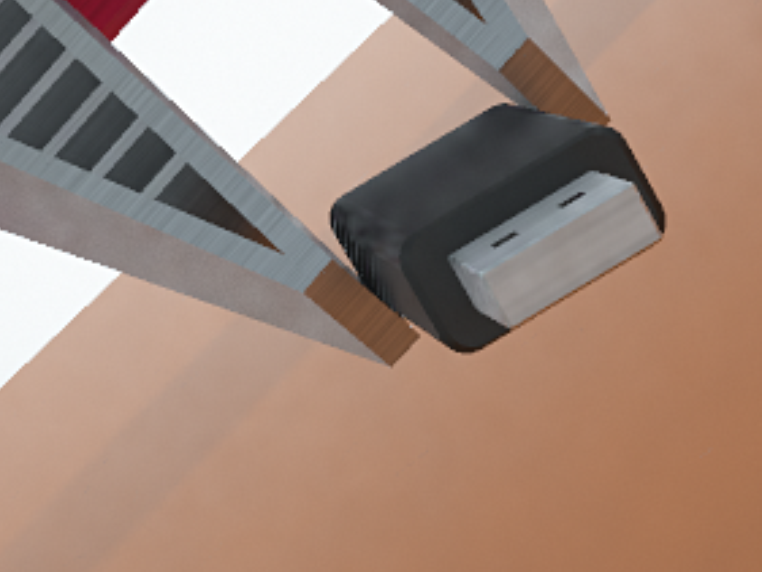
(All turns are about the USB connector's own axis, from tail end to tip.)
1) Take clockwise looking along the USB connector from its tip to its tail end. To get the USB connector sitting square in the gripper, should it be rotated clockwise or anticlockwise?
anticlockwise
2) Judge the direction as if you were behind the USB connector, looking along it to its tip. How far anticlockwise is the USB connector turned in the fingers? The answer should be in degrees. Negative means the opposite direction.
18
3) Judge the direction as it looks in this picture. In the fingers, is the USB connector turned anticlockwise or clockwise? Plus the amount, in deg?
clockwise, 18°
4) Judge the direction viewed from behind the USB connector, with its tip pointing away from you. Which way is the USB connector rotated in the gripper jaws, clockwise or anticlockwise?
anticlockwise
